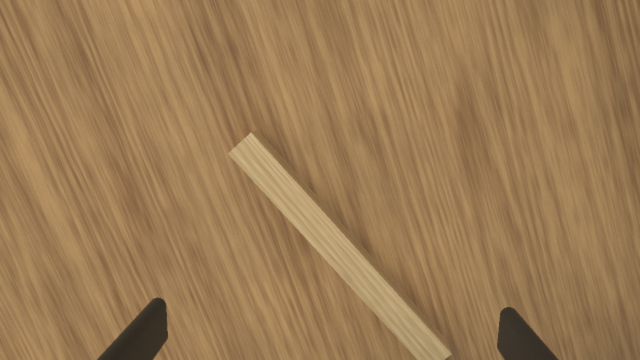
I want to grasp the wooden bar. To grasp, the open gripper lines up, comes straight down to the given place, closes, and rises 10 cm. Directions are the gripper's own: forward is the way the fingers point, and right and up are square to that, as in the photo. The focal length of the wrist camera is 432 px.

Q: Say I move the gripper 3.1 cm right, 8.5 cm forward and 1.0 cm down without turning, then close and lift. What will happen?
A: The fingers miss it, and close on air.

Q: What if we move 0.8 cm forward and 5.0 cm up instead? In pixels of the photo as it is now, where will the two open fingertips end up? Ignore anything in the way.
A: [170, 158] and [500, 164]

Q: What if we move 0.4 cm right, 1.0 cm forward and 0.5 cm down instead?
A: [193, 318] and [497, 326]
